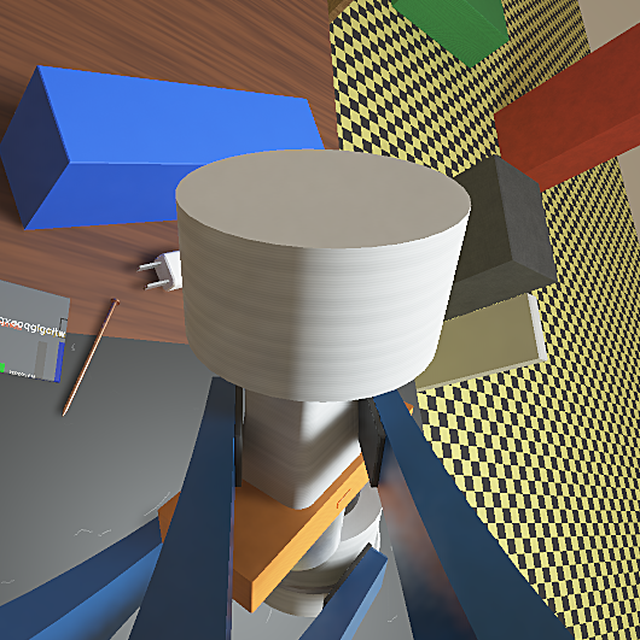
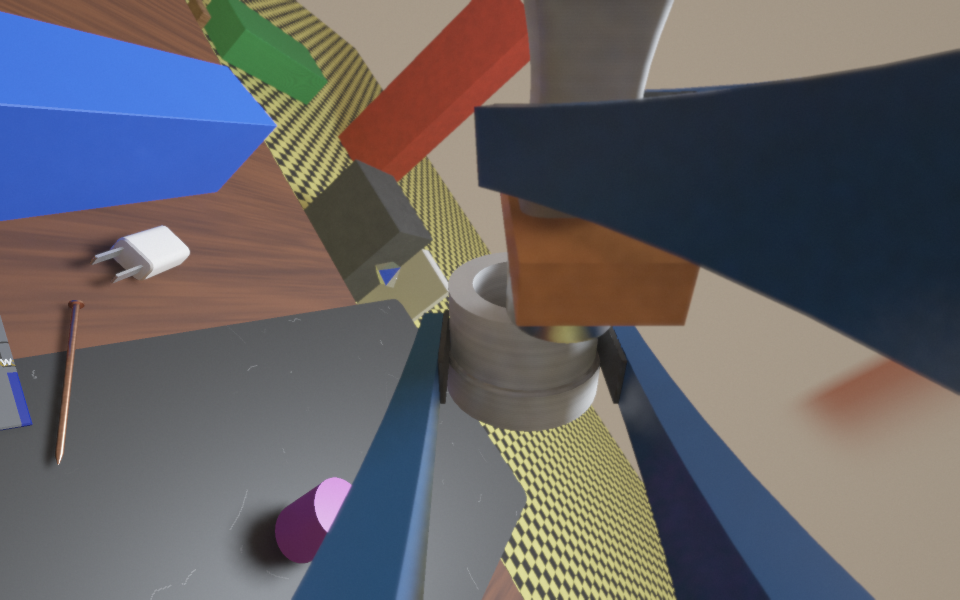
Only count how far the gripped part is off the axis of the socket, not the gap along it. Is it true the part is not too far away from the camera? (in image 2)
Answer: Yes

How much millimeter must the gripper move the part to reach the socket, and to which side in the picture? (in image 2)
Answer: 7.8 mm to the left

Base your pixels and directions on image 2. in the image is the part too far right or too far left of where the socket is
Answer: too far right

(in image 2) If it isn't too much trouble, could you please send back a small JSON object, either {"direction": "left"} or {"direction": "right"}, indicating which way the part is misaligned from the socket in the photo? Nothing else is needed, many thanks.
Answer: {"direction": "right"}
